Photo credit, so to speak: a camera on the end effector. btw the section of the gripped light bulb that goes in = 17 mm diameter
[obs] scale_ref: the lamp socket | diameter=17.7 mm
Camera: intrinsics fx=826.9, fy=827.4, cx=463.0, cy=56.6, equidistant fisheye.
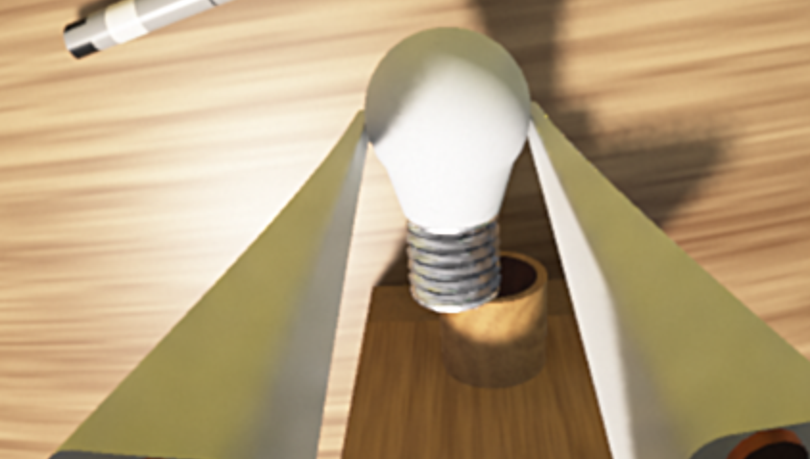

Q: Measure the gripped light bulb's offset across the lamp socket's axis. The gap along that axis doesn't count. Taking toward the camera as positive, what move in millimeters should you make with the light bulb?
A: -7 mm
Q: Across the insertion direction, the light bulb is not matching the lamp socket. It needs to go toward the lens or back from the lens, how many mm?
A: Back from the lens, 7 mm.
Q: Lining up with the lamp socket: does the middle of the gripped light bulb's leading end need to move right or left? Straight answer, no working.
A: Right
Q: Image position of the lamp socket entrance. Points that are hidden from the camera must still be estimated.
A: (492, 275)
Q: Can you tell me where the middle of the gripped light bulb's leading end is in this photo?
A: (455, 290)
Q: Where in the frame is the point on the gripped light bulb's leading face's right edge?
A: (497, 288)
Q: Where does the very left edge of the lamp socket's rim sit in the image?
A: (447, 277)
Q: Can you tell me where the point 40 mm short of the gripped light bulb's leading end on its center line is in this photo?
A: (446, 83)
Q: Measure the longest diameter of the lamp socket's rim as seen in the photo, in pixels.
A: 90 px
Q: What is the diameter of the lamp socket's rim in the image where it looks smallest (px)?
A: 43 px
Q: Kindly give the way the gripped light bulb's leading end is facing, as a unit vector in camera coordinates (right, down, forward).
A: [0.04, 0.97, 0.24]
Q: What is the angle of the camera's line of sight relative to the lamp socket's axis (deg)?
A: 61 deg
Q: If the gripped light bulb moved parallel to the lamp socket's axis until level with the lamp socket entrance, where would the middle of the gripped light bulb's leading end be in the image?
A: (456, 296)
